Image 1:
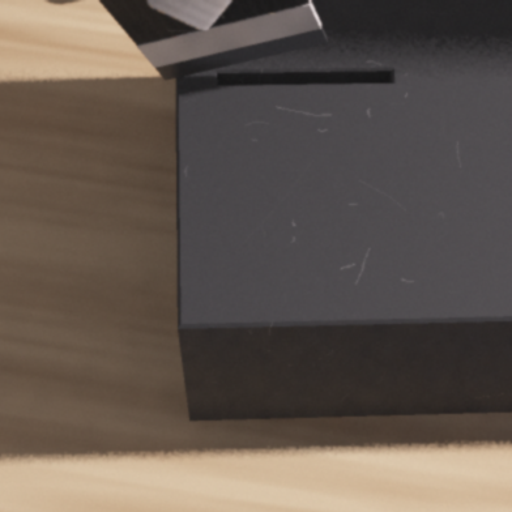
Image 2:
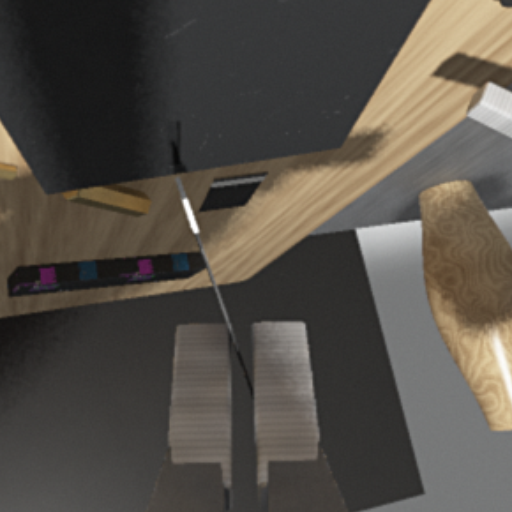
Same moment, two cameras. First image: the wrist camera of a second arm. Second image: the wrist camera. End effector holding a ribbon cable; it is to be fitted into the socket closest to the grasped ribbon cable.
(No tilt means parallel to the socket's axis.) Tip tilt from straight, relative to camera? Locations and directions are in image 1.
12° away from the camera.
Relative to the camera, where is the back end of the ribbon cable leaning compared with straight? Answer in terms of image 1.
Toward the camera
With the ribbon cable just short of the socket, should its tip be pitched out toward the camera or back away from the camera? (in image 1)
Out toward the camera
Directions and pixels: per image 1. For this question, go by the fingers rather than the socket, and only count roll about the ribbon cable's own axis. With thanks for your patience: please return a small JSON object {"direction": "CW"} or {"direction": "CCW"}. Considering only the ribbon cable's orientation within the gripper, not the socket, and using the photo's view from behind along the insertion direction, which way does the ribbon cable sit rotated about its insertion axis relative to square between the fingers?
{"direction": "CW"}
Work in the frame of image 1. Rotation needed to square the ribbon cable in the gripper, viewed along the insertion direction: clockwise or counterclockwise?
Counterclockwise
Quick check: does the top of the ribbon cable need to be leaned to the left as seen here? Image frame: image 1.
No.
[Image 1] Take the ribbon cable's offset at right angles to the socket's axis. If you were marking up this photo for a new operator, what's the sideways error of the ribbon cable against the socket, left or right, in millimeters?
Left, 8 mm
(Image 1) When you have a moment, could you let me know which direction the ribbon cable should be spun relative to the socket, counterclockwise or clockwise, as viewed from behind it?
Clockwise
